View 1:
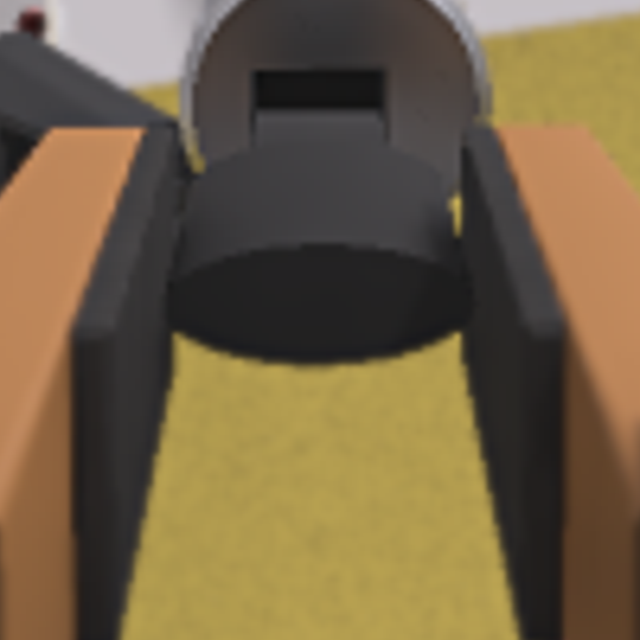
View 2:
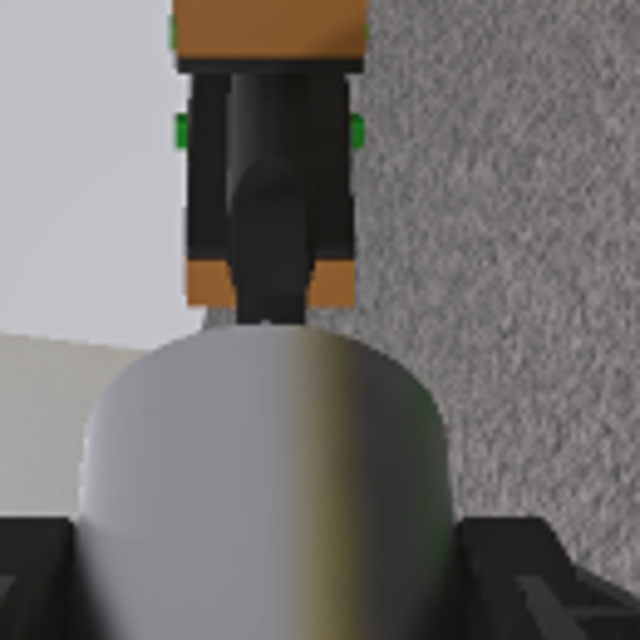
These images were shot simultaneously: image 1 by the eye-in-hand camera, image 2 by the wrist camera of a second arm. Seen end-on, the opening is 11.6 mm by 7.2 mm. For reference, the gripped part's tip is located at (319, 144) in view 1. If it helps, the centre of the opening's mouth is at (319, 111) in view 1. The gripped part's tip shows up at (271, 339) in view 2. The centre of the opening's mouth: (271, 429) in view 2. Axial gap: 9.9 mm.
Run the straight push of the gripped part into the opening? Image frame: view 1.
Yes. It's lined up and straight, so slide it straight in.
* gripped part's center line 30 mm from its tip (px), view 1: (319, 282)
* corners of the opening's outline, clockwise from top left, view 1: (254, 72), (385, 71), (385, 150), (254, 151)
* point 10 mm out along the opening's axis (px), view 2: (271, 339)
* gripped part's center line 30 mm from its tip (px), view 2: (271, 119)
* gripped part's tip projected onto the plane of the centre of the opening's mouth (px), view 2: (271, 429)
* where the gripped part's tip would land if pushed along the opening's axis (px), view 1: (319, 111)
